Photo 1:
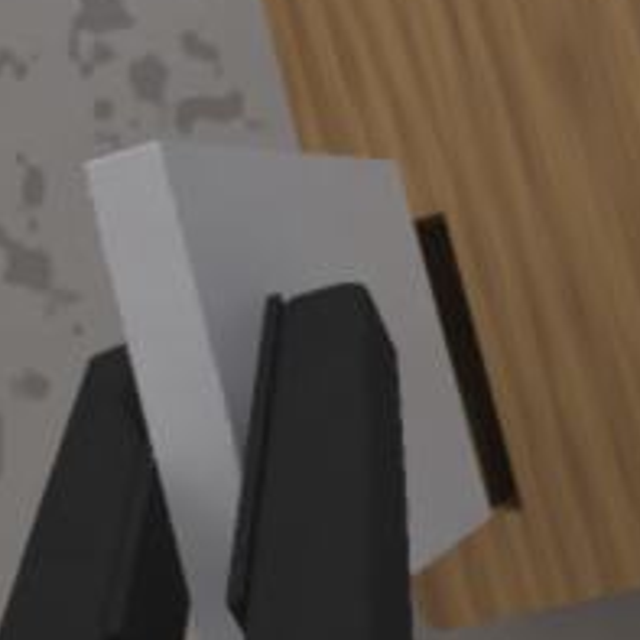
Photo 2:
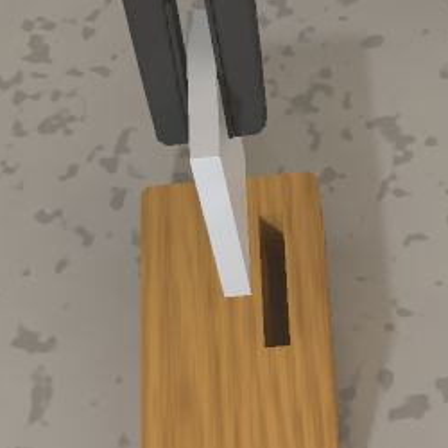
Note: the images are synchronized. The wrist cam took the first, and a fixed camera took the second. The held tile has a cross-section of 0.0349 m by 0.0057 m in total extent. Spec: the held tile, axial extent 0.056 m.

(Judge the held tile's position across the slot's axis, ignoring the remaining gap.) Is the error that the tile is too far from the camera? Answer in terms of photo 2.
No
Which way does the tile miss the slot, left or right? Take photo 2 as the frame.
left
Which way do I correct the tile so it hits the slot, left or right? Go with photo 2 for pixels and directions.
right
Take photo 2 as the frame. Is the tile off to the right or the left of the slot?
It's off to the left.
